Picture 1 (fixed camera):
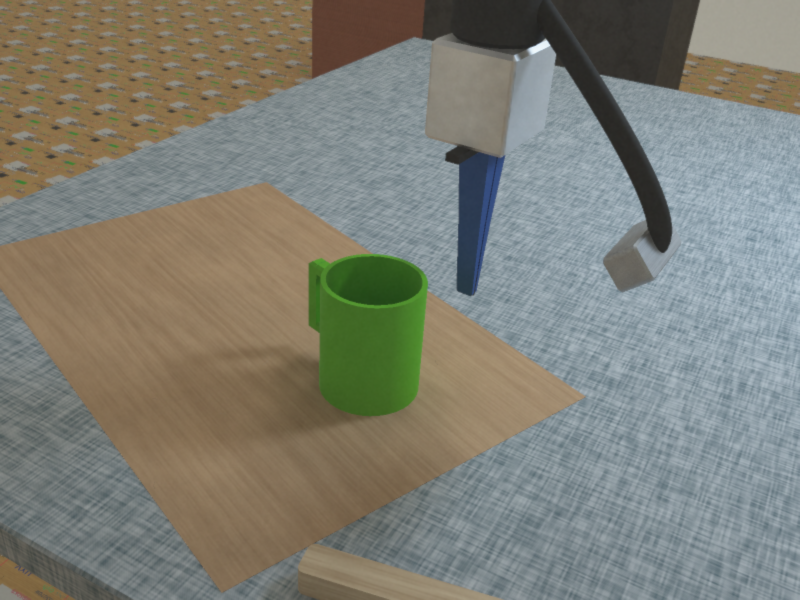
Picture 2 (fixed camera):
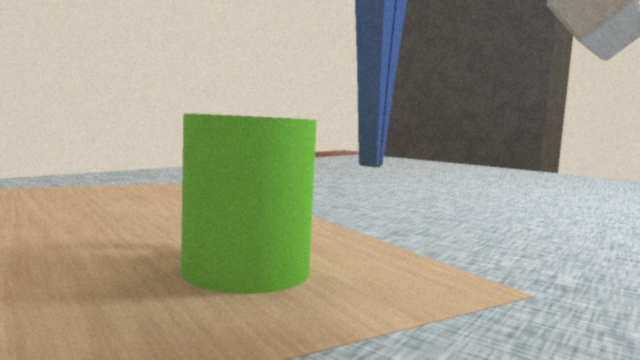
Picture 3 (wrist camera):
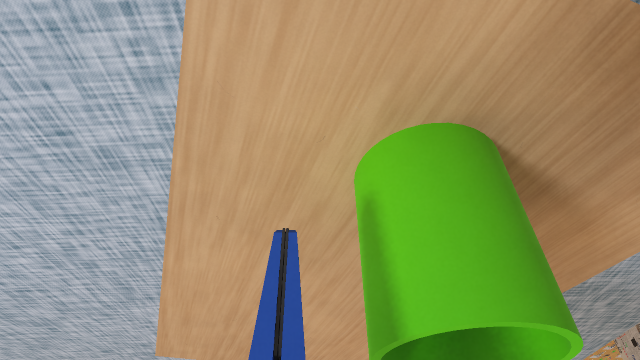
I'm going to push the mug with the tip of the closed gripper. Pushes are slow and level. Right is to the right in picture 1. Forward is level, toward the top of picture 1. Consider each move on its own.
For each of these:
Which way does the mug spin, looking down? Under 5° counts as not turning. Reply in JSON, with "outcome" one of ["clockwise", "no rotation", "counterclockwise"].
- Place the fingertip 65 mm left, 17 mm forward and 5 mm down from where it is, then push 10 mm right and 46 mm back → {"outcome": "clockwise"}
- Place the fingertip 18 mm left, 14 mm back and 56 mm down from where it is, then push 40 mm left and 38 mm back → {"outcome": "clockwise"}
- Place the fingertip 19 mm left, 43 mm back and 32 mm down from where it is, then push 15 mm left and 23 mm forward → {"outcome": "counterclockwise"}
